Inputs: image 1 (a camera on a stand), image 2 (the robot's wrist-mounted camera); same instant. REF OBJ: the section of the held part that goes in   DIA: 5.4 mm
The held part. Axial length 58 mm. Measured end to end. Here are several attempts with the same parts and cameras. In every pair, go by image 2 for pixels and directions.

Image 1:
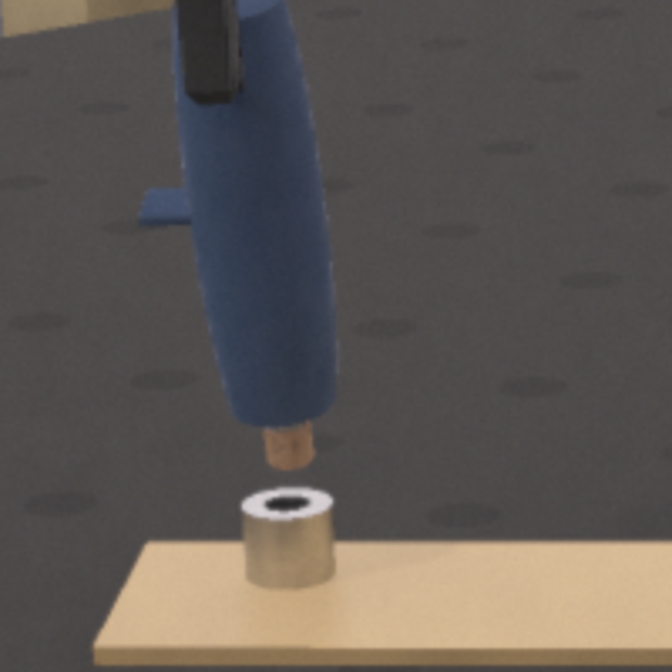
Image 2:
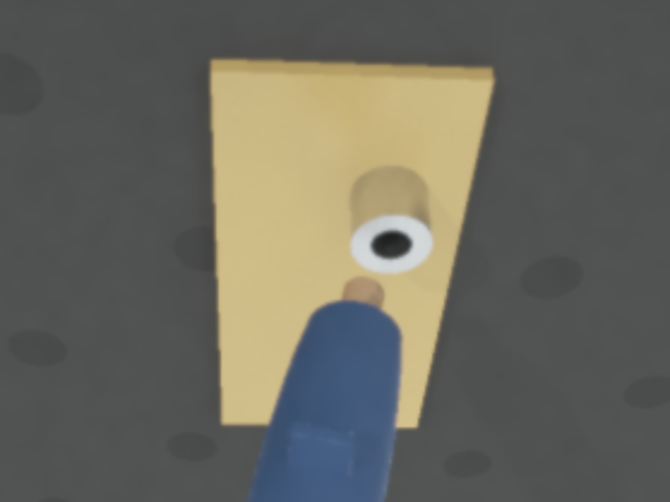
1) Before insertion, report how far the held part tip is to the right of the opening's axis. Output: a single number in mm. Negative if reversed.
-3.7
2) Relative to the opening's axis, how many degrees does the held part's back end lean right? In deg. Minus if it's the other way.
-11
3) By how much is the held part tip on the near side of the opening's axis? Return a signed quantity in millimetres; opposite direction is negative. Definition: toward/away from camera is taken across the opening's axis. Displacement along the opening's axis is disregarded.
-0.8
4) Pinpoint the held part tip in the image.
(364, 291)
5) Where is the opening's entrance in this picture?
(391, 245)
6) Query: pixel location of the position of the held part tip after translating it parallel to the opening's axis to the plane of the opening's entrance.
(363, 251)

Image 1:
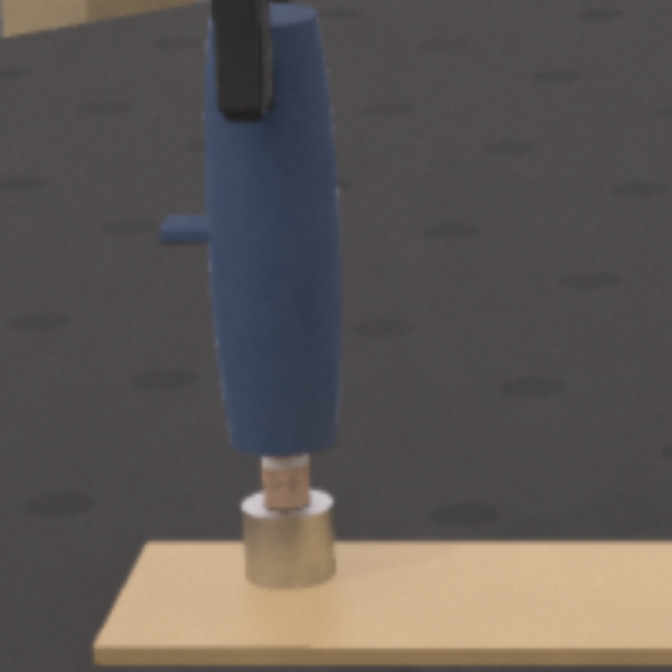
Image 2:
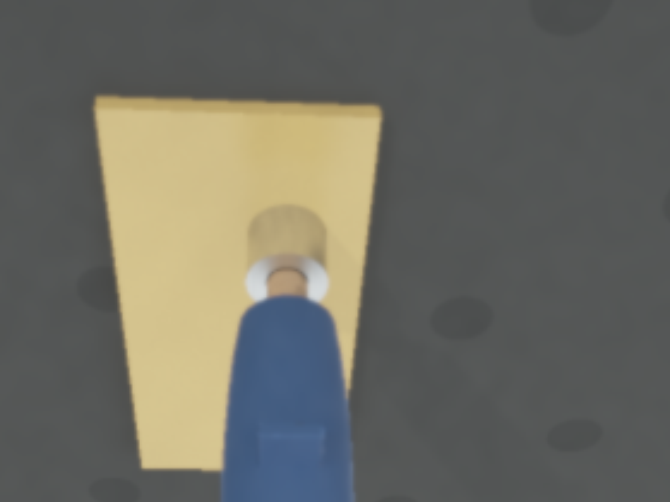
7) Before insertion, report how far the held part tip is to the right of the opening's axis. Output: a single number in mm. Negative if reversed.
0.0
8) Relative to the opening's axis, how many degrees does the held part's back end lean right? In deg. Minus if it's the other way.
0
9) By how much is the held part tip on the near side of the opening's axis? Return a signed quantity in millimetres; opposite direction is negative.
0.0
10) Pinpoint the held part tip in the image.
(287, 284)
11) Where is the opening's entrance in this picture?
(287, 283)
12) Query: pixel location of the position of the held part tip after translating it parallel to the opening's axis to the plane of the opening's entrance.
(287, 283)

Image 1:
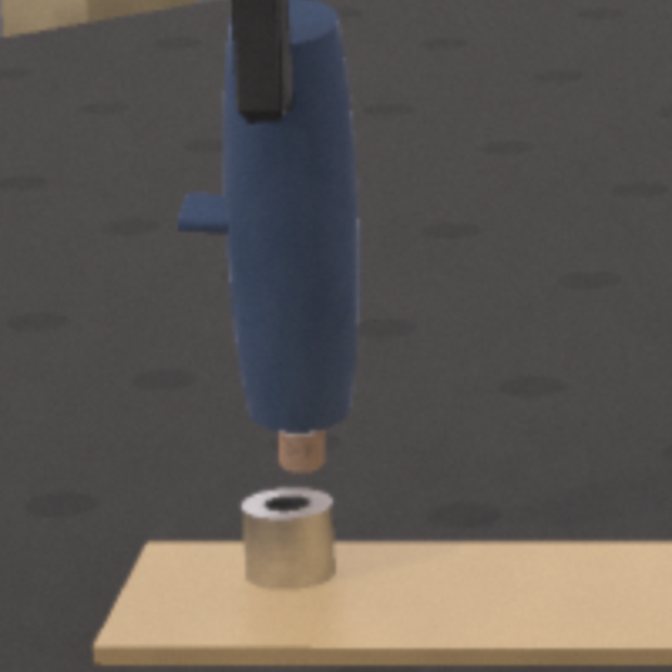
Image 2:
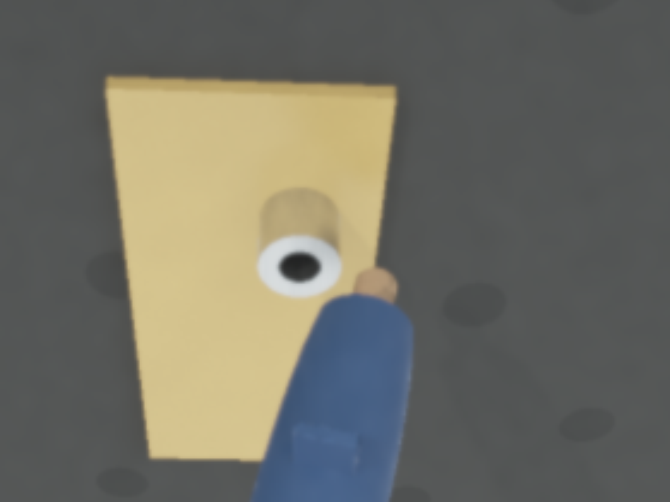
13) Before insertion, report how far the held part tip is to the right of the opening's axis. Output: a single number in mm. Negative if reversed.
9.7
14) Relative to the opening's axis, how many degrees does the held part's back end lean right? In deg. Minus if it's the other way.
-13
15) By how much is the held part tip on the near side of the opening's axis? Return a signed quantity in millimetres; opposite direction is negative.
-1.3
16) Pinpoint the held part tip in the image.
(376, 282)
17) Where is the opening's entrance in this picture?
(299, 267)
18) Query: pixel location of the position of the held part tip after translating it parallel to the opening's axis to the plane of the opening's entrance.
(376, 271)

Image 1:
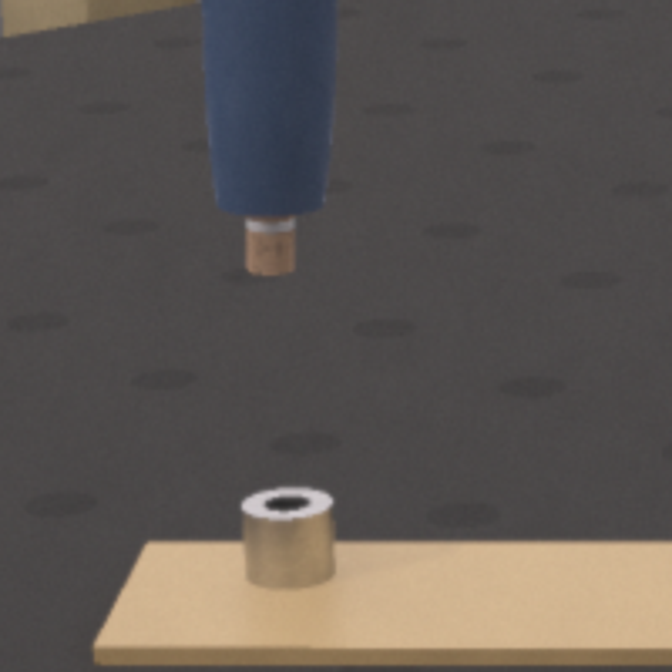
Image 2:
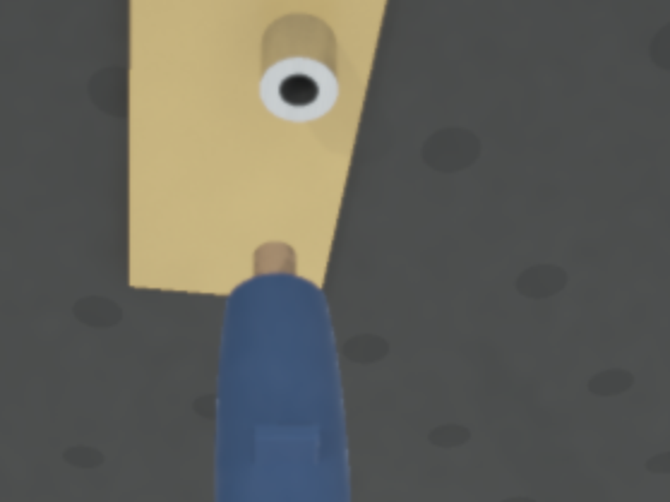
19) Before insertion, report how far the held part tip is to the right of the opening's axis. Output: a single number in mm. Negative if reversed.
-3.0
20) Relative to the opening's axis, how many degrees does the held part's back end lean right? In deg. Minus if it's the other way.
2
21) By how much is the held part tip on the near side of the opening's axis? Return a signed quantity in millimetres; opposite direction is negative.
0.4
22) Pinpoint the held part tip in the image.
(274, 254)
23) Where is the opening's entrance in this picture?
(298, 90)
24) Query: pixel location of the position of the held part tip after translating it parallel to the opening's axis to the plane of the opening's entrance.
(276, 87)
